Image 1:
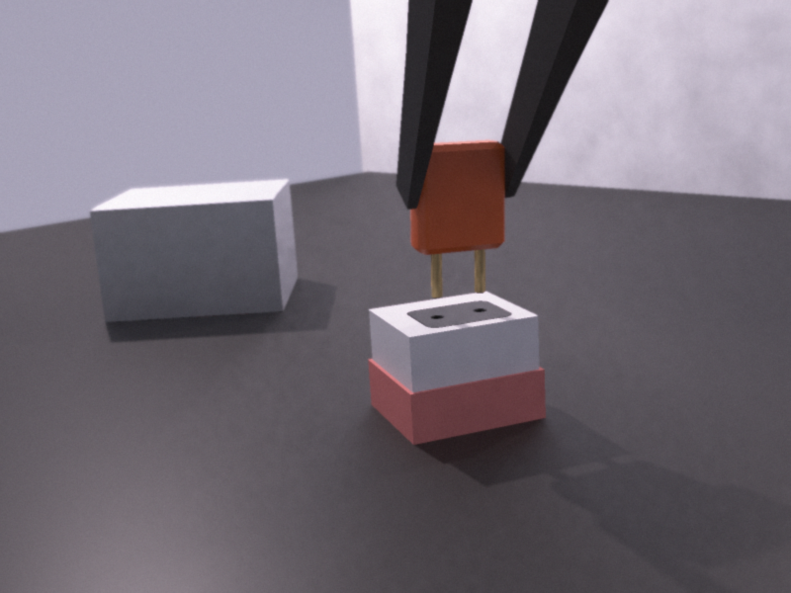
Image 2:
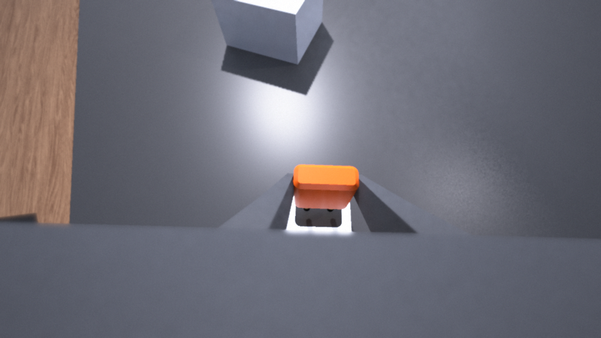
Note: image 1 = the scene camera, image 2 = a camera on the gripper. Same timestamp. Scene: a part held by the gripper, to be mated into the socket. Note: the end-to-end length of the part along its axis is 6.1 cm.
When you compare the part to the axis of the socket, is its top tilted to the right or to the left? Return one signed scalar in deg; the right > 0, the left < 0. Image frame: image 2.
2
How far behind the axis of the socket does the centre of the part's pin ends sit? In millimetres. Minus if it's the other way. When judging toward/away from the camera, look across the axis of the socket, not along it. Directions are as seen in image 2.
-1.0
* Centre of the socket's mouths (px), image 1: [458, 313]
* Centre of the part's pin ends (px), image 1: [458, 295]
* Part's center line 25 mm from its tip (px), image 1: [458, 234]
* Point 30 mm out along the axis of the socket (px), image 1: [455, 241]
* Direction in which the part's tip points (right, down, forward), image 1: [0.03, 0.97, 0.23]
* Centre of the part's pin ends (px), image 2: [318, 206]
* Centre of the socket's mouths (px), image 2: [318, 208]
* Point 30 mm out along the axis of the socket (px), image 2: [319, 196]
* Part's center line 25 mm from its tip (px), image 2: [321, 196]
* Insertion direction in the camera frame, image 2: [0.03, 0.44, 0.90]
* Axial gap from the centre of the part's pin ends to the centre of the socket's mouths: 8.0 mm
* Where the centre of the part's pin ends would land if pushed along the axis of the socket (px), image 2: [318, 209]
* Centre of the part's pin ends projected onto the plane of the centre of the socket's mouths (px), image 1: [459, 314]
